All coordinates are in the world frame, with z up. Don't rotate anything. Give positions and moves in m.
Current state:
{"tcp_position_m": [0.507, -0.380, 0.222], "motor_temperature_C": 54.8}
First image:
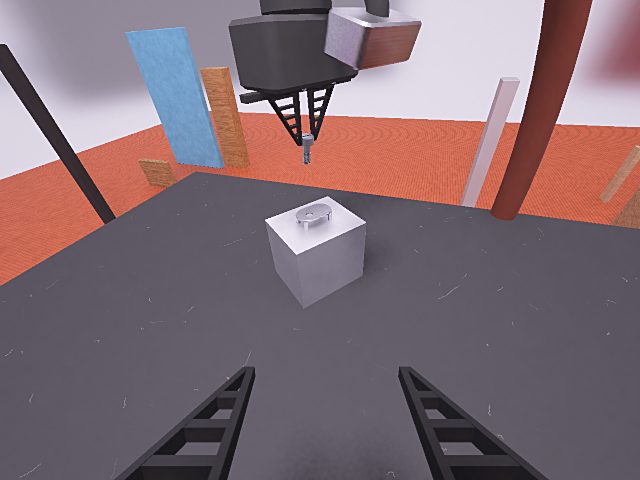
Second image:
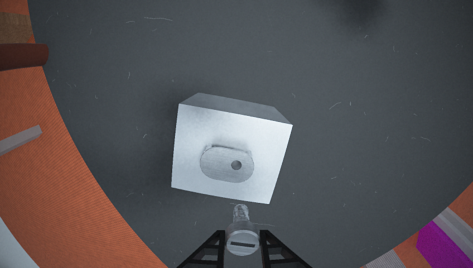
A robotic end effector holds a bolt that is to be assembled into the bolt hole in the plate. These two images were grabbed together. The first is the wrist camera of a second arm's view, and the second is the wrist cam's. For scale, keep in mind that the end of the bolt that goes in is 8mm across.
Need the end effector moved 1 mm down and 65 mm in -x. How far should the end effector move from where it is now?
[-0.065, 0.000, -0.001]
